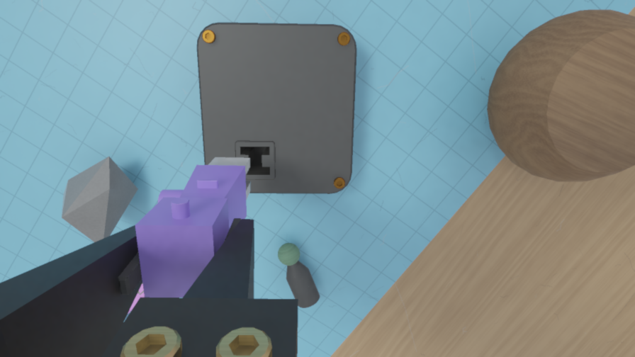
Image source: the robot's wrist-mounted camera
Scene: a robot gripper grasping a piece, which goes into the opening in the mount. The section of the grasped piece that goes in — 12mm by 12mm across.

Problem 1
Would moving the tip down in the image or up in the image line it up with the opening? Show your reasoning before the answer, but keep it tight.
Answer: Tip at [233, 173], opening at [255, 160]
Gap along the axis ≈ 25.7 mm
Pushed straight in, it lands at [245, 158]
Its miss has a component of 2.7 px up in the image
Scale that way ≈ 2.31 px/mm
Offset = 2.7 / 2.31 = 1.2 mm
Answer: Down
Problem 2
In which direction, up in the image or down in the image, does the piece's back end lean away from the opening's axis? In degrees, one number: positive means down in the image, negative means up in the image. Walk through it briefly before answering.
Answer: Tip at [233, 173]
50 mm back along its center line: [193, 236]
If it were straight, that would be at [190, 228]
The difference has a component of 8.3 px down in the image
At about 4.08 px/mm, that's 8.3 / 4.08 = 2.0 mm
Its back end leans asin(2.0 / 50) = 2° that way, so its tip points up in the image
Answer: +2
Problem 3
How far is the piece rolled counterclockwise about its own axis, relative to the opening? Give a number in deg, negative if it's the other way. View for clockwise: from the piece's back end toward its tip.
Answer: -1
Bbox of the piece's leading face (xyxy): [216, 157, 249, 188]
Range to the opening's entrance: 16.1 cm
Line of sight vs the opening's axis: 15°
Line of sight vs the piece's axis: 20°
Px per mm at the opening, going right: 2.4
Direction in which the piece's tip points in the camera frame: [-0.03, -0.30, 0.95]
